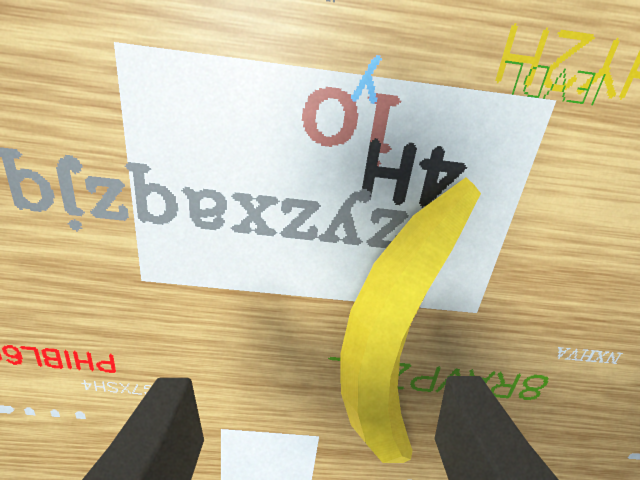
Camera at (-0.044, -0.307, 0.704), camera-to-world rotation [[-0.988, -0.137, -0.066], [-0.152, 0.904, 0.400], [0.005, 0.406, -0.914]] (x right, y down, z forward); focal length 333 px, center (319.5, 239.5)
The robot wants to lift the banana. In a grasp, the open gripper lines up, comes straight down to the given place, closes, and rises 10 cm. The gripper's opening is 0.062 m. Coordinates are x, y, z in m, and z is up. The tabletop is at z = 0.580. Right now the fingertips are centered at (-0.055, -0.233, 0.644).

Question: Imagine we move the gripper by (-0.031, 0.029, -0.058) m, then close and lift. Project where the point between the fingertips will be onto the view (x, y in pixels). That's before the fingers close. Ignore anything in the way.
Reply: (375, 352)

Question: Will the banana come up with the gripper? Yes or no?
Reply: Yes

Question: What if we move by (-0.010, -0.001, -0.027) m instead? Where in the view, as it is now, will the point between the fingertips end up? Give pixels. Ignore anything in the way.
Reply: (350, 339)

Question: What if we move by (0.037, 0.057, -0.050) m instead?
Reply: (218, 393)

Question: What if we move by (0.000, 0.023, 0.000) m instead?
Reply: (307, 467)
